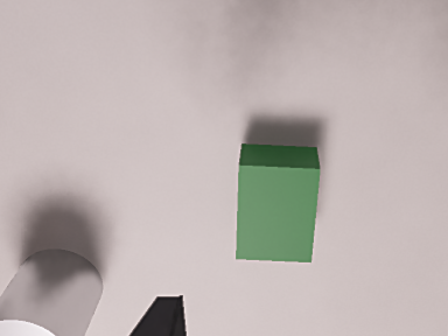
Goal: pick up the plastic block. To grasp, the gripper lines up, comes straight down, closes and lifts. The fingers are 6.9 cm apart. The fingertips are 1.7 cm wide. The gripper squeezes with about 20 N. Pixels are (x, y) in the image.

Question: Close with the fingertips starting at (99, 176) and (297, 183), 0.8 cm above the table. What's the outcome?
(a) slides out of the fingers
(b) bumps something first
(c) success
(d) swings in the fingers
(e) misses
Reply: b
